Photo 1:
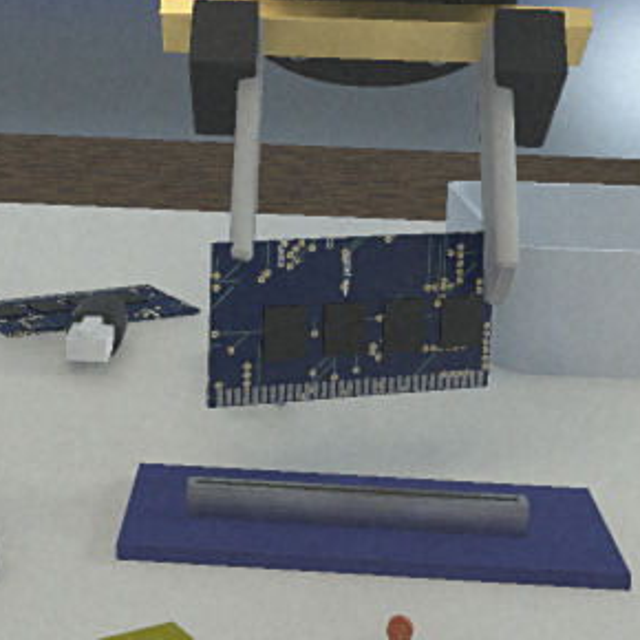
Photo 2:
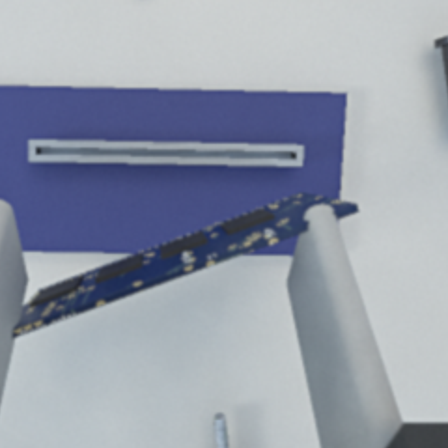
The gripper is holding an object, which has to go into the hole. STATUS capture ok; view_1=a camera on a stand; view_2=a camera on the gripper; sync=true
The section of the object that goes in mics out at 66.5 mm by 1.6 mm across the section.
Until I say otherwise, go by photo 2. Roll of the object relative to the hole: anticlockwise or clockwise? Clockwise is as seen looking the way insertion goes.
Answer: Anticlockwise
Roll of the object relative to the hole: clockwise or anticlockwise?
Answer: Anticlockwise
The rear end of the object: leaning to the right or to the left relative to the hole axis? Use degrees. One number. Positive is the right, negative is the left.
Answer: 0.4
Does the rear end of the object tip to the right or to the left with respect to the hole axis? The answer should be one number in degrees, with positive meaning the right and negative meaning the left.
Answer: 0.4
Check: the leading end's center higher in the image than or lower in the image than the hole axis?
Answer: Lower
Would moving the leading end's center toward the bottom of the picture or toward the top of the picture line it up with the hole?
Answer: Up
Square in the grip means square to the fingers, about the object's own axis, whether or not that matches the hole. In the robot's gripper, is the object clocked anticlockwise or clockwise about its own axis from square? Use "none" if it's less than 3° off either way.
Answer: Anticlockwise
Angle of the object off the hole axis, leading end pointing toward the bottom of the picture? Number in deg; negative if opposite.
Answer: 0.3
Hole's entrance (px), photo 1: (356, 490)
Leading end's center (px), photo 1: (350, 396)
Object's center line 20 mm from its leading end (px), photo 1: (354, 308)
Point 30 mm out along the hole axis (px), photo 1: (363, 350)
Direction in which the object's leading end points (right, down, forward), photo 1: [-0.03, 0.99, 0.14]
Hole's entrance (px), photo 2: (166, 153)
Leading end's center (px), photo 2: (170, 243)
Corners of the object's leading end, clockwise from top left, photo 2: (44, 286), (296, 193), (298, 199), (46, 292)
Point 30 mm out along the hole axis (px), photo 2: (169, 151)
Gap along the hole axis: 0.0133 m
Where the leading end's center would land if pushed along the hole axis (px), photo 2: (169, 235)
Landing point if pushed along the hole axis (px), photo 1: (348, 454)
